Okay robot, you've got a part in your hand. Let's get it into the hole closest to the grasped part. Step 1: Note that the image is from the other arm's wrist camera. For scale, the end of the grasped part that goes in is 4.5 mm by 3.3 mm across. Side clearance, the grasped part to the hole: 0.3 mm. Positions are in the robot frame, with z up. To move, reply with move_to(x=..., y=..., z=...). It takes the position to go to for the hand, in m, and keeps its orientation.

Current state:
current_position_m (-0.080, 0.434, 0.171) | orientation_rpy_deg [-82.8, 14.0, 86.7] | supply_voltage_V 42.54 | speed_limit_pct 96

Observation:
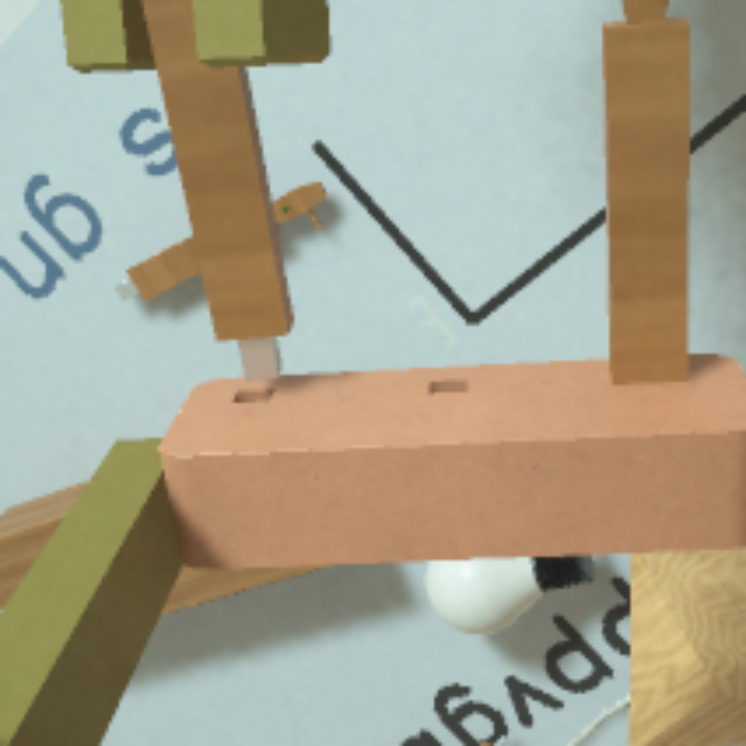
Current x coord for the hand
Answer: -0.080

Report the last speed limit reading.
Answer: 96%
